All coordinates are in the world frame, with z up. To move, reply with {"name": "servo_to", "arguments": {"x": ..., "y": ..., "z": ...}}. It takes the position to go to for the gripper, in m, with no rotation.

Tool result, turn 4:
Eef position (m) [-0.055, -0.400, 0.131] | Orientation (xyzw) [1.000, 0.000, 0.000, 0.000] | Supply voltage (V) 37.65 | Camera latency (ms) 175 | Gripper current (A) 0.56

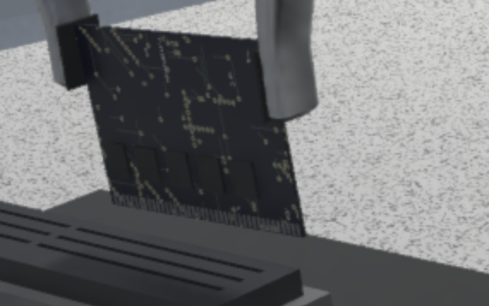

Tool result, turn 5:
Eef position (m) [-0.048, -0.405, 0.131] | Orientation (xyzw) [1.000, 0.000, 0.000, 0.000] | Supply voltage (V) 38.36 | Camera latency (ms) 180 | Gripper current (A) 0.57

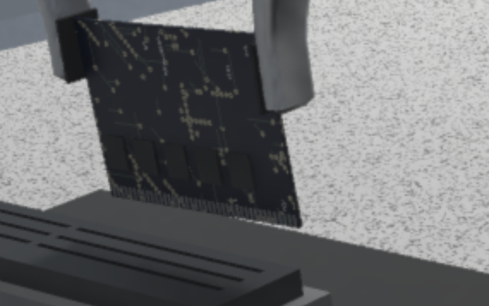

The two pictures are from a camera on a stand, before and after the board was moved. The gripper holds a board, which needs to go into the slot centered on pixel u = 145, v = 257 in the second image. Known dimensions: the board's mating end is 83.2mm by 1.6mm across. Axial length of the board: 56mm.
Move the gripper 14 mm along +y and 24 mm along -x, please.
{"name": "servo_to", "arguments": {"x": -0.072, "y": -0.391, "z": 0.131}}
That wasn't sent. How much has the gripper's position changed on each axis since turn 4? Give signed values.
[0.007, -0.005, 0.000]
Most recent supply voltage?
38.36 V
